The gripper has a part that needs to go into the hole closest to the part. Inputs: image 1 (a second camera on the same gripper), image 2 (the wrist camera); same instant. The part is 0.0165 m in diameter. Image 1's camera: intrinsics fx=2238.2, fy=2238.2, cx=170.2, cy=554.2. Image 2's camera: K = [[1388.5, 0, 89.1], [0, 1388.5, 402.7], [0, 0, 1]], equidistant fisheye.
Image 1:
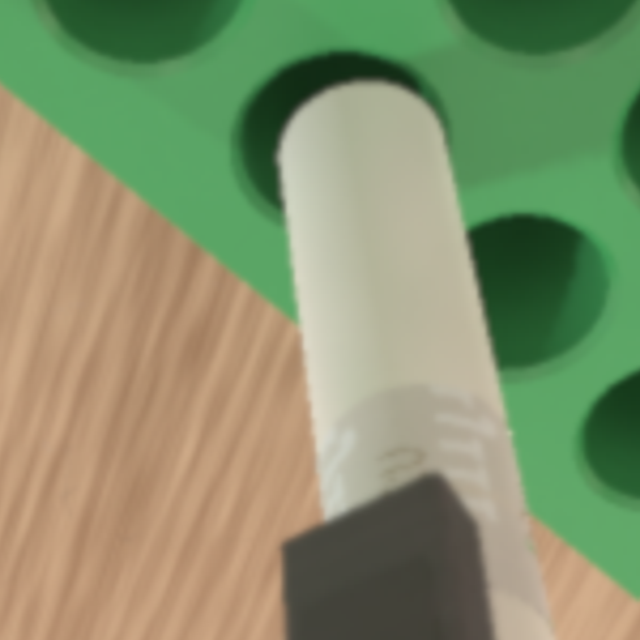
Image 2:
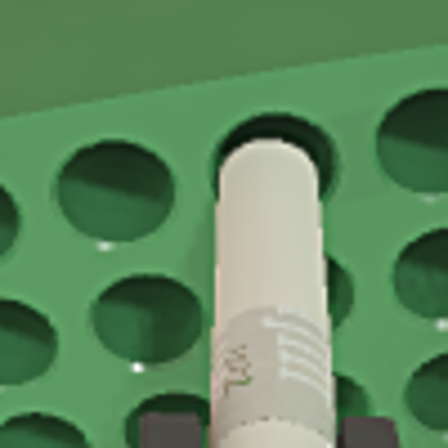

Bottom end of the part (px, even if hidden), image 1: [360, 148]
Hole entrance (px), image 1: [340, 146]
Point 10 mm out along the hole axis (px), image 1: [346, 199]
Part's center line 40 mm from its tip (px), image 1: [404, 399]
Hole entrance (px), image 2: [275, 170]
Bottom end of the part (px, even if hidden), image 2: [268, 180]
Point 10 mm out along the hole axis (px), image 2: [279, 200]
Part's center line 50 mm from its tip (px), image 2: [271, 362]
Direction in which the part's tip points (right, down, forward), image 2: [0.09, -0.64, 0.77]
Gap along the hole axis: 0.5 mm
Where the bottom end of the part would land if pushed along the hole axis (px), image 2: [268, 178]
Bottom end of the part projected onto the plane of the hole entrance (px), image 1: [360, 145]
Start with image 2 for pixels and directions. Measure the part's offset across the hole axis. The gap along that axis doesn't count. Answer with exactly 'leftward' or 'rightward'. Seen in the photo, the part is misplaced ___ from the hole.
leftward
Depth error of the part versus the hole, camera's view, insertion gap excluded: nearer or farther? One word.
farther
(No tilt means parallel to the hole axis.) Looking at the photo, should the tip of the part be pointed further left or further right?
It should be pointed further left.
